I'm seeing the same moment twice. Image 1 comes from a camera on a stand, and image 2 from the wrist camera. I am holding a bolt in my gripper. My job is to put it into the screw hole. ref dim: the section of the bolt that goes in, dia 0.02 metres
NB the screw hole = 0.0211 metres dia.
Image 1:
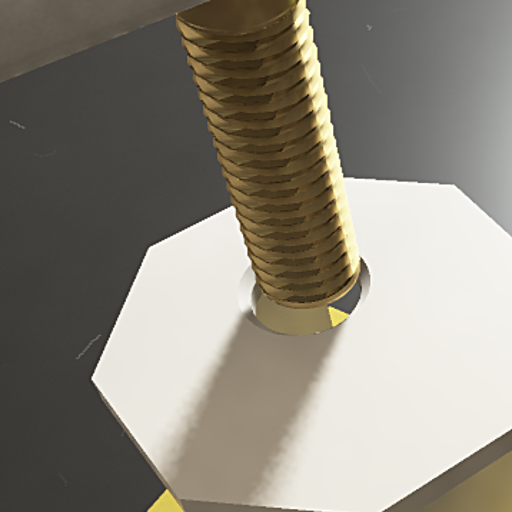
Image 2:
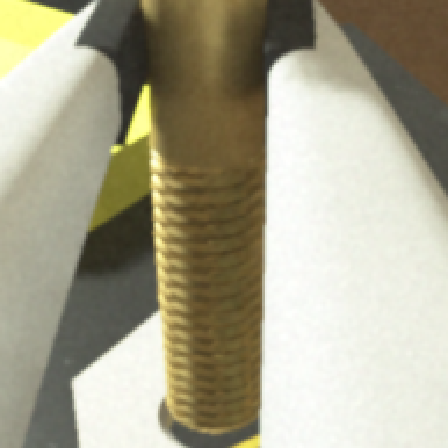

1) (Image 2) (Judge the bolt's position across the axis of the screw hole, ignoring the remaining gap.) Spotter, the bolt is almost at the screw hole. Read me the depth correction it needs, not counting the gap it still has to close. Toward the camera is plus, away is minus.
+1.7 mm

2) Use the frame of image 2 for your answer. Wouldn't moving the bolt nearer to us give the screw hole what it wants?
Yes

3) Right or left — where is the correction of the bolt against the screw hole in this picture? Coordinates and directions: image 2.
Right

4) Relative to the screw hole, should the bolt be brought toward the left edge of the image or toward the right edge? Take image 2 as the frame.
It should be brought toward the right edge.
